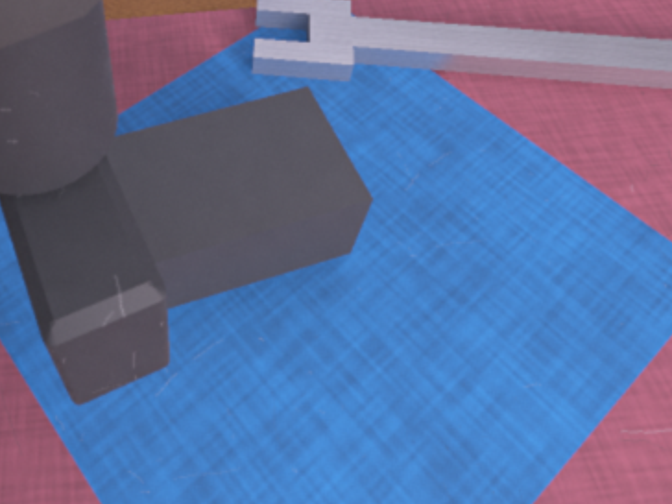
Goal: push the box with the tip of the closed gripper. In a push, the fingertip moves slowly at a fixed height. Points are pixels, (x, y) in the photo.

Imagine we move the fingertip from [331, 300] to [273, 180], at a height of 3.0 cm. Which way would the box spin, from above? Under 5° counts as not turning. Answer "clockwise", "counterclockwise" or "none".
counterclockwise
